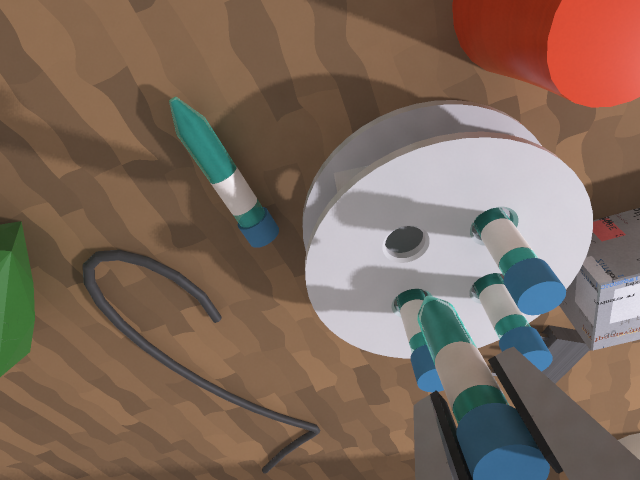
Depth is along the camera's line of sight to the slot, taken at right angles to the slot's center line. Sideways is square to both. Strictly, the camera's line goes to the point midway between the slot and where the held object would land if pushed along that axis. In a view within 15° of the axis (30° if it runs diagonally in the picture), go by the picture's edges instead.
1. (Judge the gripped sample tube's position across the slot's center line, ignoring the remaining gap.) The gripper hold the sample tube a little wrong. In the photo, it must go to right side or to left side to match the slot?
Left side
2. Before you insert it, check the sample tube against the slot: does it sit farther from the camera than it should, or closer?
Farther
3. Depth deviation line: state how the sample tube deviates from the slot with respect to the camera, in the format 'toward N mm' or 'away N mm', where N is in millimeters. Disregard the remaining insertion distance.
away 3.4 mm
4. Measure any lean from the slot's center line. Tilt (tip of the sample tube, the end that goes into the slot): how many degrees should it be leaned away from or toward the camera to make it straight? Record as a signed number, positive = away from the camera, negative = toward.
-16°
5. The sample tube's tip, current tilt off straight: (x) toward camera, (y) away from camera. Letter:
y
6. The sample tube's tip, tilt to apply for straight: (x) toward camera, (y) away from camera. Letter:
x
